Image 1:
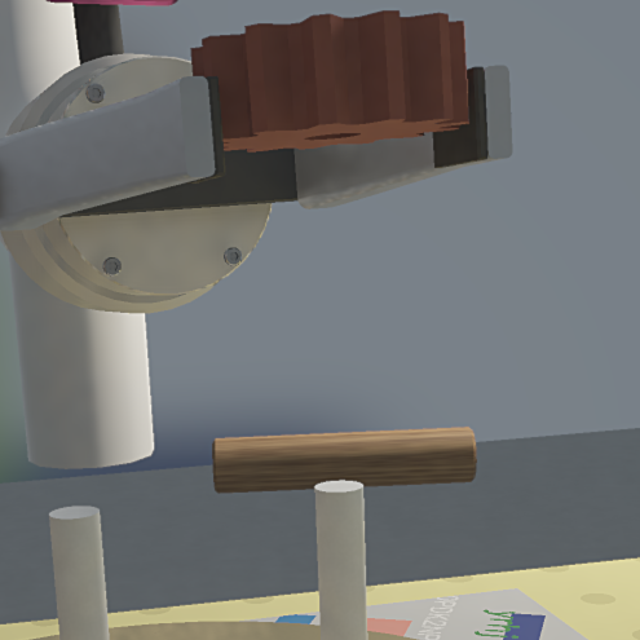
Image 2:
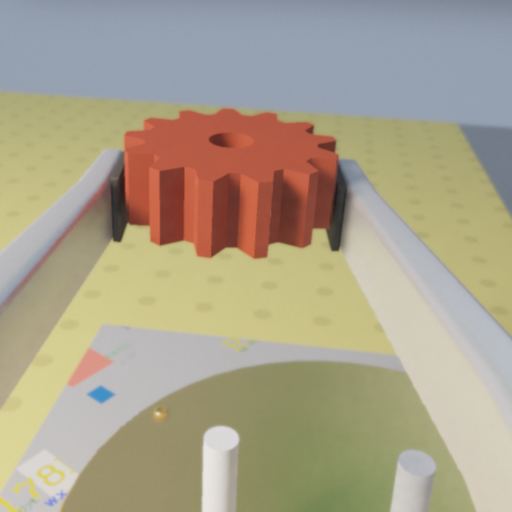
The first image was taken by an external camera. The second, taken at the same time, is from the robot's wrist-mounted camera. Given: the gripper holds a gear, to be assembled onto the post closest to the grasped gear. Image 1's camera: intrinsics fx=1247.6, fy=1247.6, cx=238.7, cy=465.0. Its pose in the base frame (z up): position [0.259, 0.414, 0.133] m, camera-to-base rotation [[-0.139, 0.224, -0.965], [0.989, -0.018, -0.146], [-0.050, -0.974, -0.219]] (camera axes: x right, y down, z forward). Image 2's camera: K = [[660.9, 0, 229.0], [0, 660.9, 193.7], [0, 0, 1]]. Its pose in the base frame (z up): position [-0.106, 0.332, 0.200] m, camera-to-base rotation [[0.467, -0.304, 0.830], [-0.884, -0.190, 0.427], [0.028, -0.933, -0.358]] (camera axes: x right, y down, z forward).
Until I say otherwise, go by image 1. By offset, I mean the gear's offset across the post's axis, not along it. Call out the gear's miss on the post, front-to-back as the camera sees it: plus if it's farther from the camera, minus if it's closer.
-2 mm
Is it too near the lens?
Yes
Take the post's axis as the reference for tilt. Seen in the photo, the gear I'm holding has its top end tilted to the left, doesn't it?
Yes
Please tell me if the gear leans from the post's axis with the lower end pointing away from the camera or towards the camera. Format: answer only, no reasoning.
towards
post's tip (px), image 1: [339, 486]
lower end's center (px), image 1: [332, 136]
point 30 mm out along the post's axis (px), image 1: [333, 333]
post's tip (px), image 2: [221, 438]
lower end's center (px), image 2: [228, 208]
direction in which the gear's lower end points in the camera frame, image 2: [-0.04, 0.91, 0.41]
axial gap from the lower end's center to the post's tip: 66 mm
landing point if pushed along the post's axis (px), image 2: [221, 431]
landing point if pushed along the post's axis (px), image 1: [344, 489]
